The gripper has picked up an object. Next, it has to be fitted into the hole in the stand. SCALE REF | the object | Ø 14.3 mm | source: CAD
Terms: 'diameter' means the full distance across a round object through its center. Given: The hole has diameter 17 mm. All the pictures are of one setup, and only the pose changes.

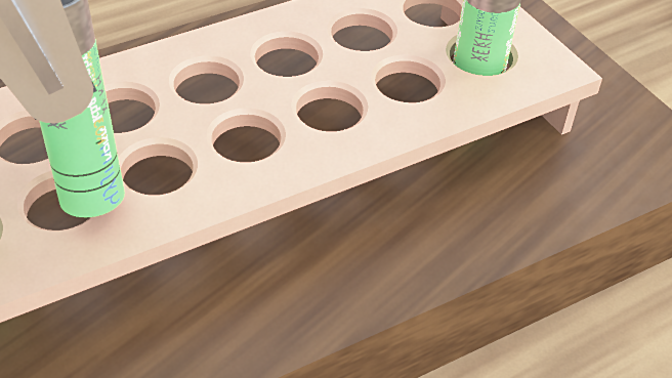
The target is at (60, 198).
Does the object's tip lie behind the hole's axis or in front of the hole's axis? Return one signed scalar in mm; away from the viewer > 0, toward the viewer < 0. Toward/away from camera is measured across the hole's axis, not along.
-5.3
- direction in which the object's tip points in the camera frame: [0.04, 0.79, 0.62]

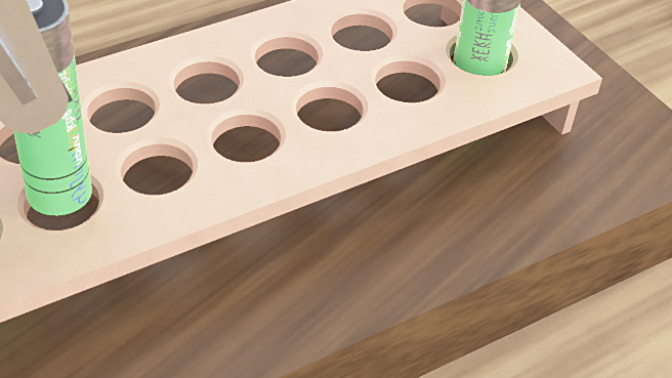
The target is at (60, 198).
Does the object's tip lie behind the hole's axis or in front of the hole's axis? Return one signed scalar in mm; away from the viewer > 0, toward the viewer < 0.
-0.2
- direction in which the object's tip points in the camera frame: [-0.06, 0.70, 0.71]

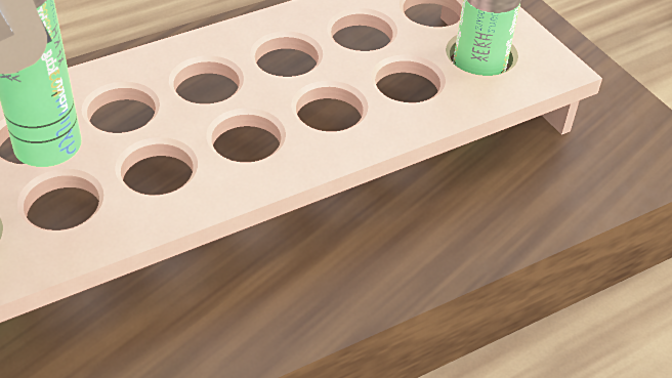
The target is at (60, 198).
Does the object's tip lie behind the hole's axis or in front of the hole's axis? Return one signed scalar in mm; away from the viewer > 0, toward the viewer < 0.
0.0
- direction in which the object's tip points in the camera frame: [-0.02, 0.69, 0.72]
